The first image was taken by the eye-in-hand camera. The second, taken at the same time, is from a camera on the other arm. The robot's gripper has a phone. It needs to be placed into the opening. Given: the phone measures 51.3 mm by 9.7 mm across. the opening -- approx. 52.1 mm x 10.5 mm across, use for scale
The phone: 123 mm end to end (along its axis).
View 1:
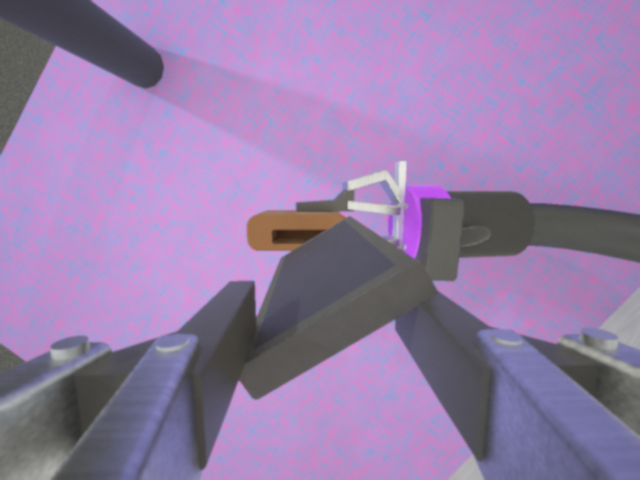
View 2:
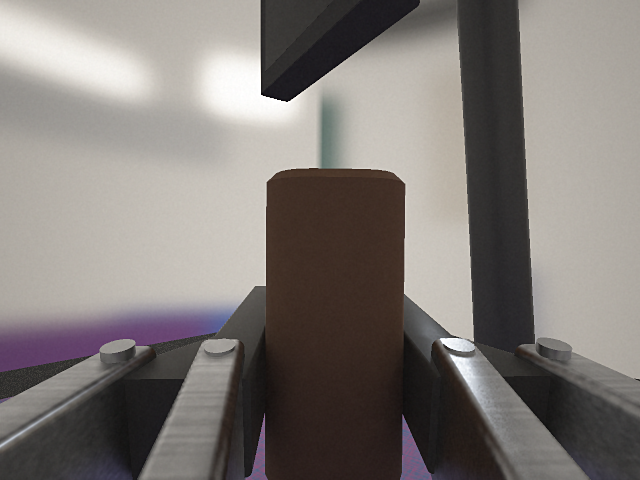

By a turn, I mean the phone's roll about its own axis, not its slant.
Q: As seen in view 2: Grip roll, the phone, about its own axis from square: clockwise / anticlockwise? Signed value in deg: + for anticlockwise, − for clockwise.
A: -31

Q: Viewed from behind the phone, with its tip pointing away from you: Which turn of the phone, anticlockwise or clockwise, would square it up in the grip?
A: clockwise

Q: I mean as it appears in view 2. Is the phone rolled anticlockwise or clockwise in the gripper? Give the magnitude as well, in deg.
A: clockwise, 31°

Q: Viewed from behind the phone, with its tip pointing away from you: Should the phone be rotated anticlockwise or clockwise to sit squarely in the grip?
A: clockwise
